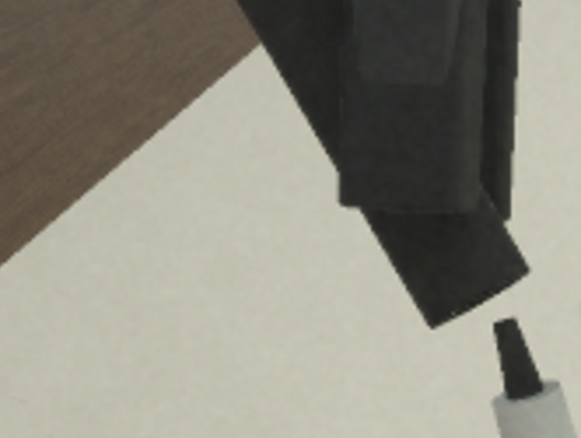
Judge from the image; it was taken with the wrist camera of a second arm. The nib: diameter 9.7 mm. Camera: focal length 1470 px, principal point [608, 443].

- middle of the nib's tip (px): [504, 321]
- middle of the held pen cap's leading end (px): [480, 300]
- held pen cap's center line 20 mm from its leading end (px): [395, 154]
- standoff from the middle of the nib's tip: 3.1 mm
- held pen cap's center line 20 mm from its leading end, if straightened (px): [431, 137]
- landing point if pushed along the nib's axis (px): [488, 324]
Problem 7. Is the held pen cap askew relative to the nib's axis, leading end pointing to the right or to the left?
right
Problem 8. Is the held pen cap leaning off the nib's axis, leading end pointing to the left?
no
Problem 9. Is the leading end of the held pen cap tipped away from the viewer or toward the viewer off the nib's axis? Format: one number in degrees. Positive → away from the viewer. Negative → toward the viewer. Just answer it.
-15
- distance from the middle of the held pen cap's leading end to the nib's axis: 2.2 mm
